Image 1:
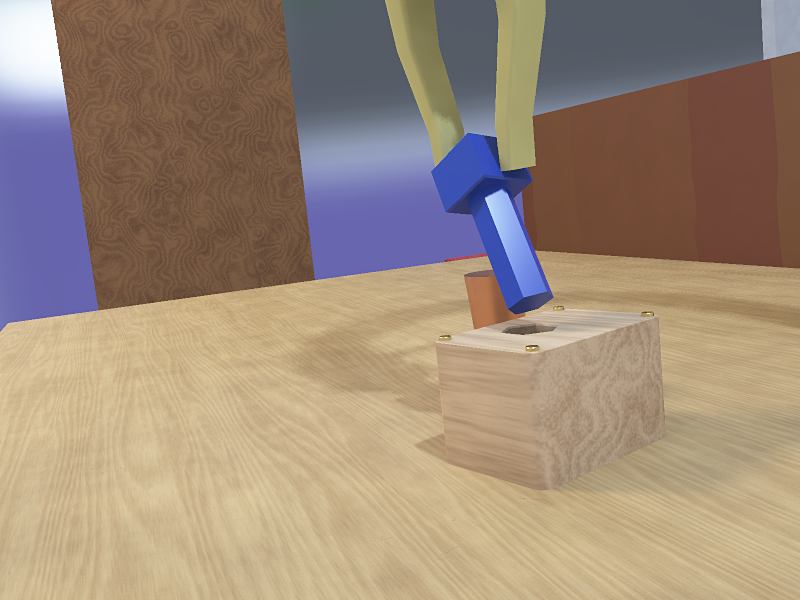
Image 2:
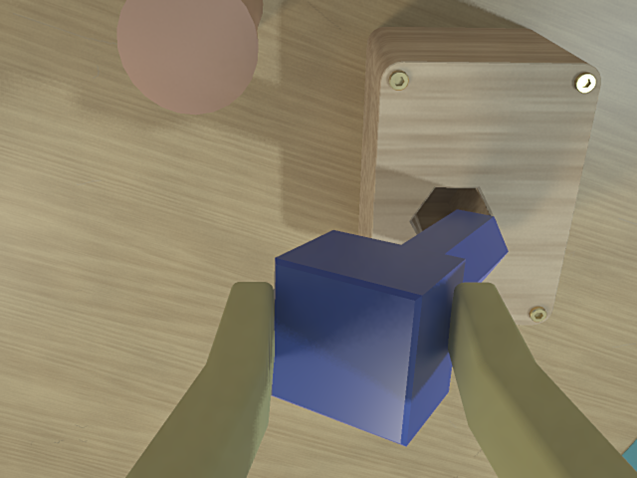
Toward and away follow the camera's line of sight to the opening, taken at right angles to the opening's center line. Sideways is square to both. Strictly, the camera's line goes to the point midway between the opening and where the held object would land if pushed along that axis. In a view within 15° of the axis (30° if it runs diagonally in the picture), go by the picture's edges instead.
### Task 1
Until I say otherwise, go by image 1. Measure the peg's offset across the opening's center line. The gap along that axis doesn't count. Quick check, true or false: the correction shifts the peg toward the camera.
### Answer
False
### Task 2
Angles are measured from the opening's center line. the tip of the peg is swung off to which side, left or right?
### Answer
right
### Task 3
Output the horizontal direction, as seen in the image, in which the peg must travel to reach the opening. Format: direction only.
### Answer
left
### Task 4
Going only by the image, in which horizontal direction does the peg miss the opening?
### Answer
Rightward
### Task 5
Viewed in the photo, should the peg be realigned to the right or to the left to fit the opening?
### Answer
Left
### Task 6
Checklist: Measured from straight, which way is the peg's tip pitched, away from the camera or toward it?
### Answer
The tip is pitched 29° toward the camera.
